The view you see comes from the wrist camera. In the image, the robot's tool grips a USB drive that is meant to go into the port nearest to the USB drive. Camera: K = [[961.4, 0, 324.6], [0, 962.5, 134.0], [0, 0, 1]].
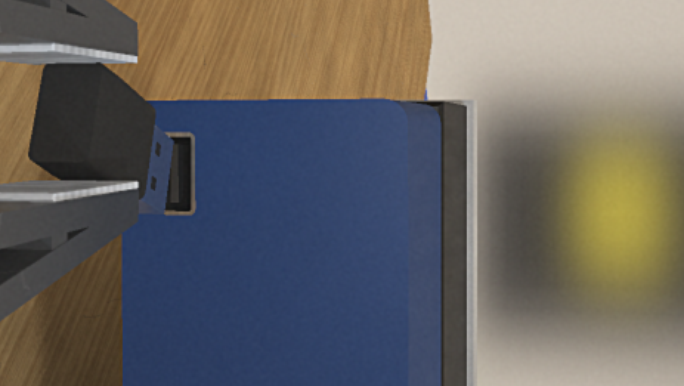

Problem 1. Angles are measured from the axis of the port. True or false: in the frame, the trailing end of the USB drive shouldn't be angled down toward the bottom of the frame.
False

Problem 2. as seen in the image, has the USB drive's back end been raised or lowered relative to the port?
it's been raised.
